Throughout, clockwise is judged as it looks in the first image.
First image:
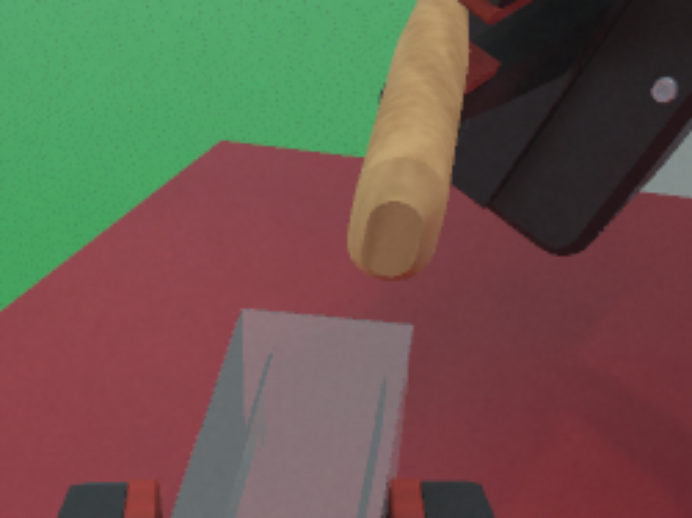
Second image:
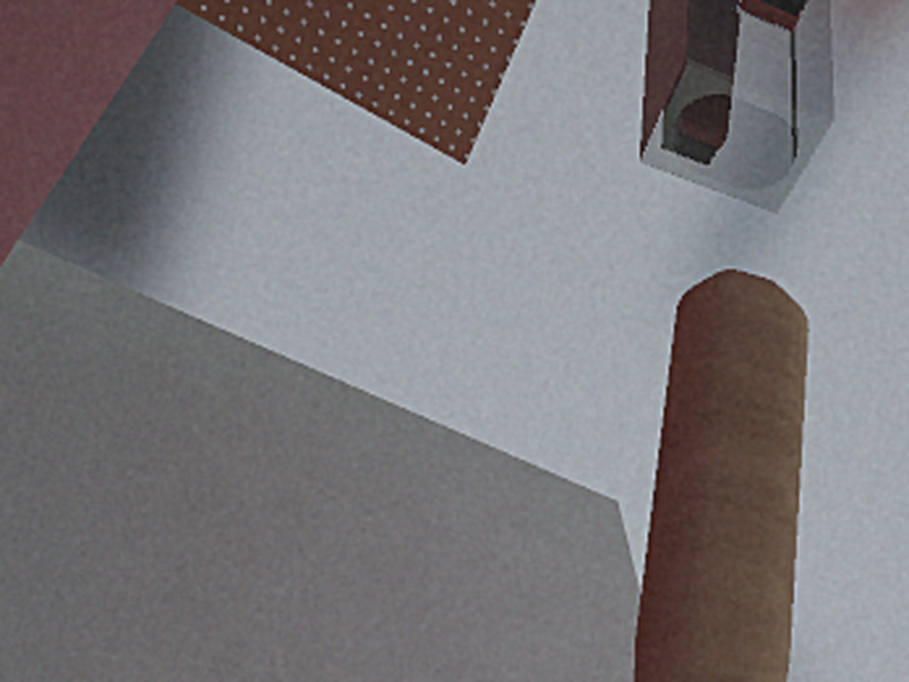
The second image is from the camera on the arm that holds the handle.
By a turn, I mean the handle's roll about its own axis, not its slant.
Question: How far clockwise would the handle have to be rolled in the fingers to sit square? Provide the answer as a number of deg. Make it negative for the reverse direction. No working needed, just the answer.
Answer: 17
